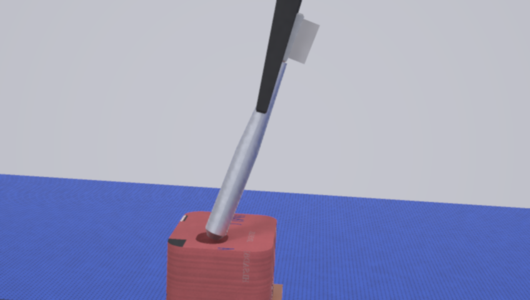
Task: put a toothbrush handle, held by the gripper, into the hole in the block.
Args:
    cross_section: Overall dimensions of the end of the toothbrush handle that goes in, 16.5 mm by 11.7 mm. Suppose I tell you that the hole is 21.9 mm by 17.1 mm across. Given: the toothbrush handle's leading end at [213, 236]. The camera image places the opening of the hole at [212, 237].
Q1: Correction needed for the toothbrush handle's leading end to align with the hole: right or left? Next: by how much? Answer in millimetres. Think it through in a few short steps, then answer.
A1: Bottom at [213, 236], hole at [212, 237]
Gap along the axis ≈ 1.3 mm
Pushed straight in, it lands at [213, 238]
Its miss has a component of 1.4 px right
Scale that way ≈ 1.87 px/mm
Offset = 1.4 / 1.87 = 0.7 mm
Answer: Left, 0.7 mm
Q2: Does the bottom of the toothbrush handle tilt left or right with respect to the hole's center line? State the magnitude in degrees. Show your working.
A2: Bottom at [213, 236]
50 mm back along its center line: [247, 150]
If it were straight, that would be at [217, 144]
The difference has a component of 30.5 px right
At about 1.91 px/mm, that's 30.5 / 1.91 = 16.0 mm
Its top leans asin(16.0 / 50) = 19° that way, so its bottom points left
Answer: Left, 19 degrees
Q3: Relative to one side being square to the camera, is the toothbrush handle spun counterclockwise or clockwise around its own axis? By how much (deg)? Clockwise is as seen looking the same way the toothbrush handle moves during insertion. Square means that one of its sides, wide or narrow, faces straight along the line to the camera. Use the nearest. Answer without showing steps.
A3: Clockwise, 1 degree
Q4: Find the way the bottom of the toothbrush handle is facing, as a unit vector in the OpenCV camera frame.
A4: [-0.36, 0.92, 0.15]
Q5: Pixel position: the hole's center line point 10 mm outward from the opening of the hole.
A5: [212, 219]
